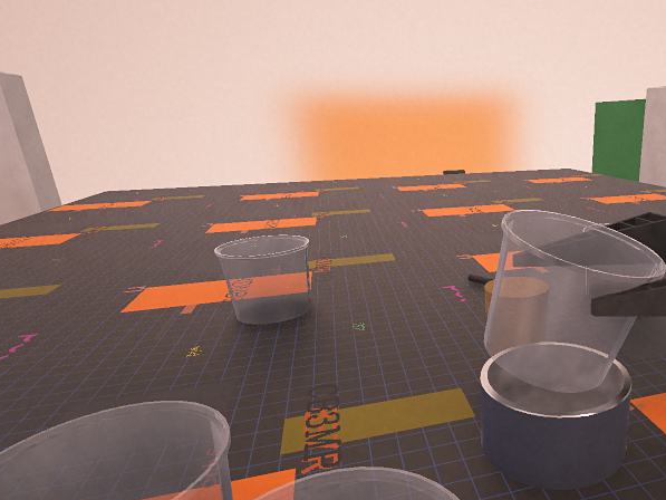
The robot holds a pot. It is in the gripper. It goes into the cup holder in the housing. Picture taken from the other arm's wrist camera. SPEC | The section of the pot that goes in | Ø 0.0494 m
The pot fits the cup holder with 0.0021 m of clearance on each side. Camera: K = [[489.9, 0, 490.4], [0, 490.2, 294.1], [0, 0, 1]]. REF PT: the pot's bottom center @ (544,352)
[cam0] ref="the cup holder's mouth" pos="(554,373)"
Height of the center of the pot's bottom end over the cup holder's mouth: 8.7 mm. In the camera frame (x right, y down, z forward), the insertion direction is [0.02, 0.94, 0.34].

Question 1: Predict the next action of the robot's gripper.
Swing the pot's tail end 15° left and 4° farther from the camera, pivoting on its bottom. Move the pot 4 mm right. Then guide it straight in.

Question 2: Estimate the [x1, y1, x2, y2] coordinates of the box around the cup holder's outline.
[487, 344, 624, 411]

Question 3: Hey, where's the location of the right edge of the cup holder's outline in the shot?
(623,377)

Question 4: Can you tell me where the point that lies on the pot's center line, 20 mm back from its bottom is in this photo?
(559,308)

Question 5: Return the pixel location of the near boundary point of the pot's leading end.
(541,388)

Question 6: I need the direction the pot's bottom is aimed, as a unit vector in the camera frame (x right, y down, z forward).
[-0.24, 0.88, 0.42]

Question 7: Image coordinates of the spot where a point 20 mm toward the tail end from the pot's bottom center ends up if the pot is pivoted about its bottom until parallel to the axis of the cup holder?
(545,305)

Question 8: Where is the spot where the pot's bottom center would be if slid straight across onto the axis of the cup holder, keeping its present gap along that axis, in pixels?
(555,354)

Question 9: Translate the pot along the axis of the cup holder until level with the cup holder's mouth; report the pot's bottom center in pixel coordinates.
(544,372)
